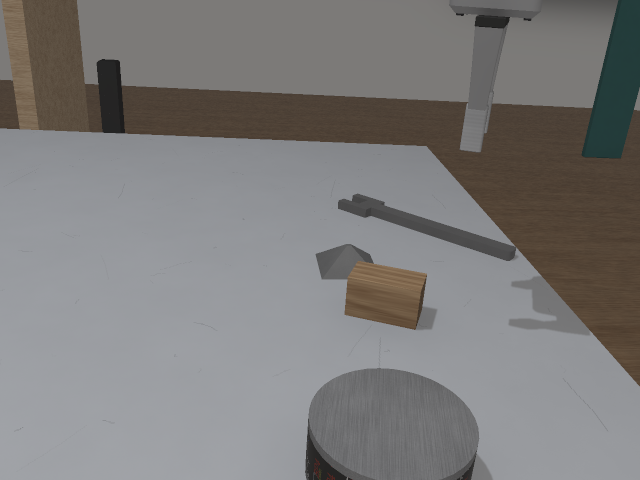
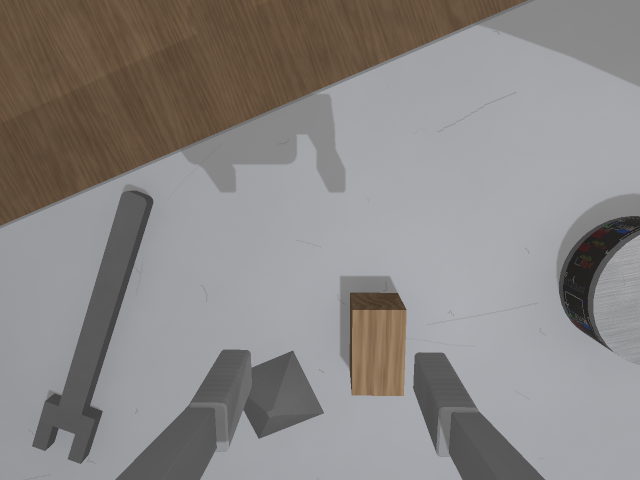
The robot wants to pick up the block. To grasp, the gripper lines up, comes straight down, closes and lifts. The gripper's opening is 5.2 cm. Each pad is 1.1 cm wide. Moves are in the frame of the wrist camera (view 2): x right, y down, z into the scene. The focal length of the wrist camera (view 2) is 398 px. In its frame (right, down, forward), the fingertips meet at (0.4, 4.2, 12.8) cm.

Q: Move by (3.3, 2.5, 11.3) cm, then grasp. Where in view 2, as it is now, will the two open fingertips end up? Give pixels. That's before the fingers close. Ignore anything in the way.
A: (337, 349) and (423, 350)

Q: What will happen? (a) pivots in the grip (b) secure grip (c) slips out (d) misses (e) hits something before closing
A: b

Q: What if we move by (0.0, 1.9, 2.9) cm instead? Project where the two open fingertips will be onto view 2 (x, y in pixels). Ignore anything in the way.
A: (264, 394) and (396, 396)

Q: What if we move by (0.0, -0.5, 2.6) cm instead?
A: (263, 334) and (397, 336)

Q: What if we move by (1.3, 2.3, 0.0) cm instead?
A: (290, 441) and (452, 444)

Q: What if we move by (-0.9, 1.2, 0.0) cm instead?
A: (225, 404) and (386, 407)
